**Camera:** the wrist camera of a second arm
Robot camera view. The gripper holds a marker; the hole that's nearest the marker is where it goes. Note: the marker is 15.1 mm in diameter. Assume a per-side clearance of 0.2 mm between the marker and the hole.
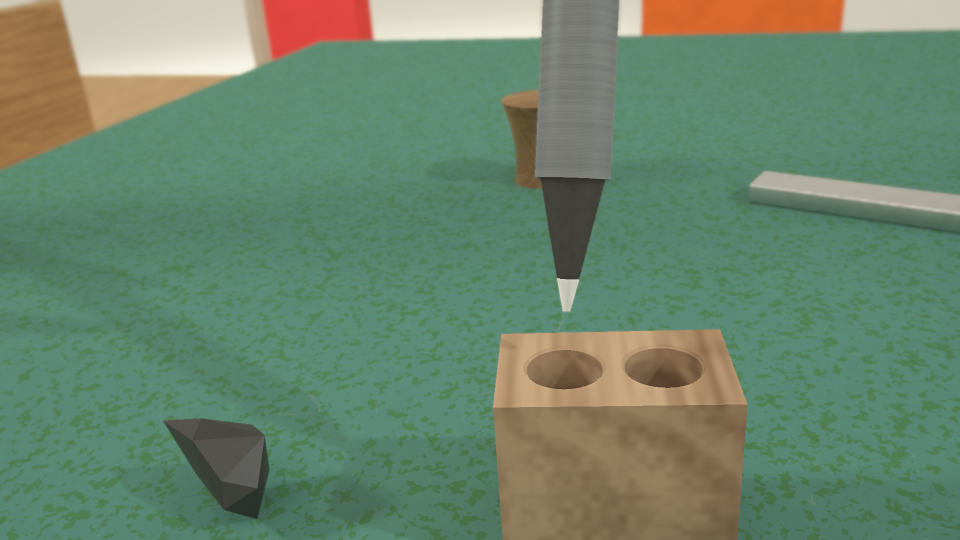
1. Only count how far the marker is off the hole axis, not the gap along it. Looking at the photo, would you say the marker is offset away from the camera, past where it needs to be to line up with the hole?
Yes
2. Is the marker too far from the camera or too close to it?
Too far from the camera, by 3.4 mm.
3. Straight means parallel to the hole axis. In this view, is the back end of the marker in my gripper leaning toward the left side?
No
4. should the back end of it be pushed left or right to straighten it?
left
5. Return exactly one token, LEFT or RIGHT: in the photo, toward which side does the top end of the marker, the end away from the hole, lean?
RIGHT
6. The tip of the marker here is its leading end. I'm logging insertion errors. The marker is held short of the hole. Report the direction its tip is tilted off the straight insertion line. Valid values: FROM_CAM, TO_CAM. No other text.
TO_CAM
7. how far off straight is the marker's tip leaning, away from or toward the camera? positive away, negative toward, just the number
-21°
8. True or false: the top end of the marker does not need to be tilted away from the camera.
True
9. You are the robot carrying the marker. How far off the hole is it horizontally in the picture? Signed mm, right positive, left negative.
+0.8 mm
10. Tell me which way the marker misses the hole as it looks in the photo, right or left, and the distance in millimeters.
Right, 0.8 millimeters
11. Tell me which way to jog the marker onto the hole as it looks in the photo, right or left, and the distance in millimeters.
Left, 0.8 millimeters
